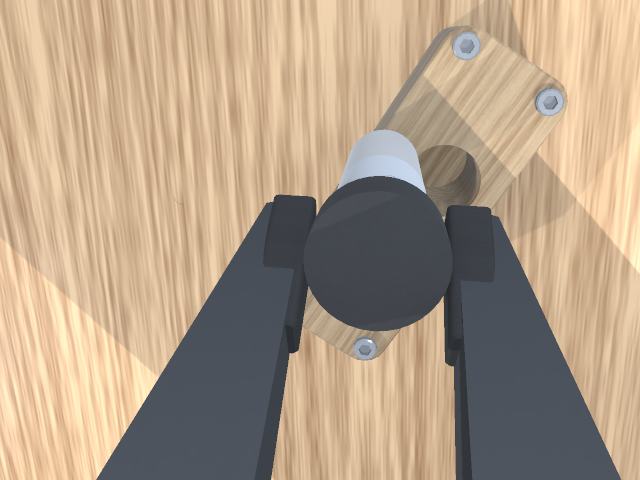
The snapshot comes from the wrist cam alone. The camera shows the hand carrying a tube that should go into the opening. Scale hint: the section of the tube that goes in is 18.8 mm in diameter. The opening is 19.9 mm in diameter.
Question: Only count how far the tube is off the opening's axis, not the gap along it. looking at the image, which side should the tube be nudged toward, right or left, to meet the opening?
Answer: right

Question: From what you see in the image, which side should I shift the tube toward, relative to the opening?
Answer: The right

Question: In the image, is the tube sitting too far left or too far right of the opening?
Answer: Left

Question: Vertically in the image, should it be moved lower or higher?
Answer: Lower
